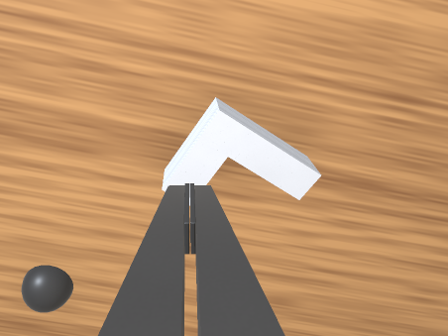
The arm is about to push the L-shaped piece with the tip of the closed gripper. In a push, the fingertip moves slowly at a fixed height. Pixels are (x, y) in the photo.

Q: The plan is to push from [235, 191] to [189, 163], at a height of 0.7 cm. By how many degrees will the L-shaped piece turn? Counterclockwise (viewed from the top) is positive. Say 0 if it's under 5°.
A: -26

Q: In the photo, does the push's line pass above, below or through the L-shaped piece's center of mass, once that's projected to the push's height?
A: Below it

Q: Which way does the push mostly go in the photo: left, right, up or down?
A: left
